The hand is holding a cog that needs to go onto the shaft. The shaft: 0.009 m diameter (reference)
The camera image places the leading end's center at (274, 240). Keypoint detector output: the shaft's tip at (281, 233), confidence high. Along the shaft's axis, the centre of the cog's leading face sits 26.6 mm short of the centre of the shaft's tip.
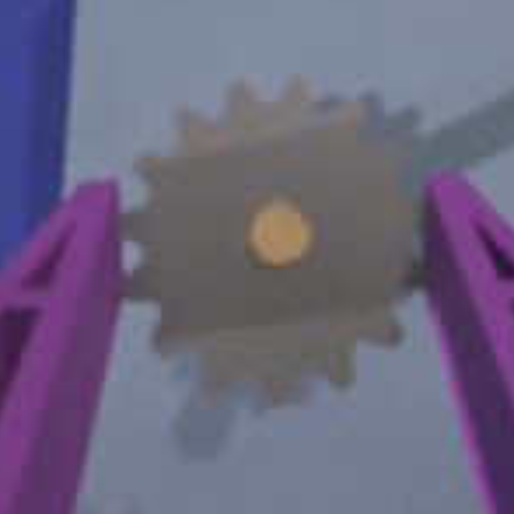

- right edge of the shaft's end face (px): (309, 233)
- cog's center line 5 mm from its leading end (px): (273, 236)
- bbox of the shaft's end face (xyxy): [252, 204, 309, 263]
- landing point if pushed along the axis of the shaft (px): (273, 244)
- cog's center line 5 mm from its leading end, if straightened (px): (274, 239)

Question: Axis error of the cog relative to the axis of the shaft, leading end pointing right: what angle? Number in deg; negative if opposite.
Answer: +1

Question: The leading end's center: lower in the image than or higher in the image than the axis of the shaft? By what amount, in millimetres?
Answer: lower, 1.7 mm
